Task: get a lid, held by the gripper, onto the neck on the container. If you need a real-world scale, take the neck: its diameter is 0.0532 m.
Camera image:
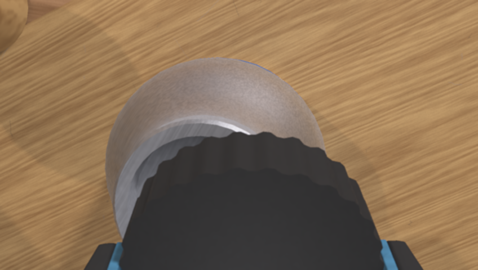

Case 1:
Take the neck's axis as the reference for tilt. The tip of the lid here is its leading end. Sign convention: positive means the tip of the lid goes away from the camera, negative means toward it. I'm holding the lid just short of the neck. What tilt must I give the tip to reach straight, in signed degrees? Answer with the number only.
19.6

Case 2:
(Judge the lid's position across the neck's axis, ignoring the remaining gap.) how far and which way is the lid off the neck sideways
14.6 mm right

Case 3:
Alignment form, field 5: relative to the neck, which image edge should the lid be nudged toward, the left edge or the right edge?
Left edge

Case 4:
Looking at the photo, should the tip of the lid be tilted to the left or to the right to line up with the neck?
To the right.

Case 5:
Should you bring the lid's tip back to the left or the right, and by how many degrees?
The right, 5.7°
